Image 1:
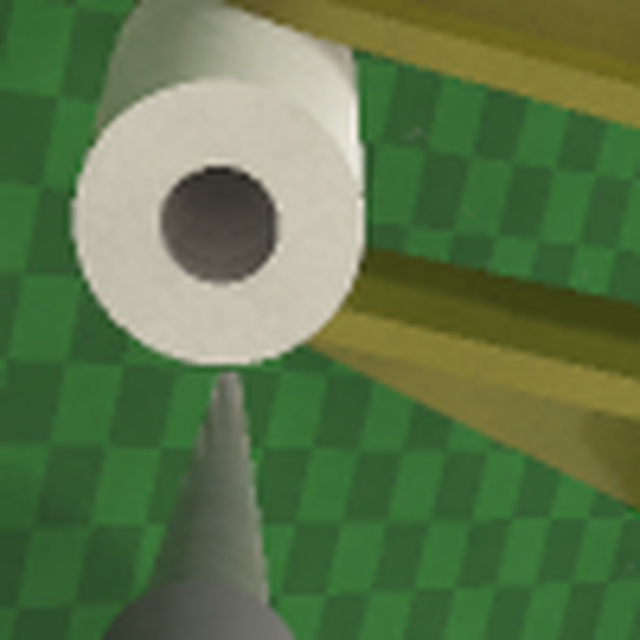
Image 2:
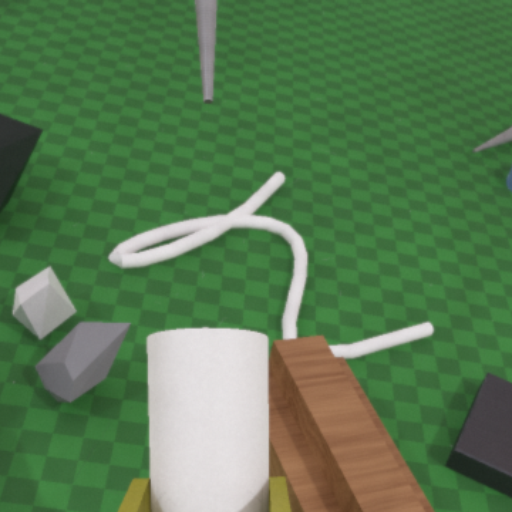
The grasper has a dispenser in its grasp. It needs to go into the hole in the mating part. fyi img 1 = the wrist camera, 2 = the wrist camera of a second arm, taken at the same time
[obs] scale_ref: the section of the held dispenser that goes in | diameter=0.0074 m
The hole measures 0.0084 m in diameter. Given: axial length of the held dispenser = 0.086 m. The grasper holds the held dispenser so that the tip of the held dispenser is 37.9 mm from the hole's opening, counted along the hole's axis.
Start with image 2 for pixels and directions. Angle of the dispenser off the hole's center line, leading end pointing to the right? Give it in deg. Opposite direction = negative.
+0.4

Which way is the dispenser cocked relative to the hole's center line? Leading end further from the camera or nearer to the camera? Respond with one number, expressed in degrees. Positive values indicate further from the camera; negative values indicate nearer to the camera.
-0.4

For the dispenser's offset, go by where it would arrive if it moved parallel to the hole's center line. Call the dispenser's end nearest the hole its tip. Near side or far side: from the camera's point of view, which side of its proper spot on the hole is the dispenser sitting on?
Near side

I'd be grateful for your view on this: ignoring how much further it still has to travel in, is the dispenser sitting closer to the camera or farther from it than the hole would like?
closer

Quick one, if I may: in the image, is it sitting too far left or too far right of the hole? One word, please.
right

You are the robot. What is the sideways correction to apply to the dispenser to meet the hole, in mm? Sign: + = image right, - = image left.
-0.7 mm
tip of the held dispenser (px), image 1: [228, 382]
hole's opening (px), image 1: [219, 225]
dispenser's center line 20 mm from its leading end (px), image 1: [217, 495]
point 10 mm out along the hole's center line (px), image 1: [215, 263]
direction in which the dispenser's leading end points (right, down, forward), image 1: [-0.05, -0.43, 0.90]
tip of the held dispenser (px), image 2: [208, 101]
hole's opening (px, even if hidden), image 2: [207, 338]
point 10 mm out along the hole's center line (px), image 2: [206, 278]
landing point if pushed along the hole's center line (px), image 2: [211, 337]
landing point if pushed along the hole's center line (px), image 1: [240, 221]

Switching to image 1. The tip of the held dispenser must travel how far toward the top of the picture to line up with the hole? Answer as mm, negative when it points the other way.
-0.3

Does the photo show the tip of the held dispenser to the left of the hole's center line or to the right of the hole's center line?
right

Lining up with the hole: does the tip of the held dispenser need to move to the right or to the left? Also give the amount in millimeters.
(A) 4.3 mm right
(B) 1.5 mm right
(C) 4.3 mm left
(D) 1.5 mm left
D

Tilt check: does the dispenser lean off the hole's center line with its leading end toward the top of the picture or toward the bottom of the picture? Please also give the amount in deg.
0.3° up

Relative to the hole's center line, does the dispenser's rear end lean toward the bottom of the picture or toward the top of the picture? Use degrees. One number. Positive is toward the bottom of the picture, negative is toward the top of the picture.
+0.3
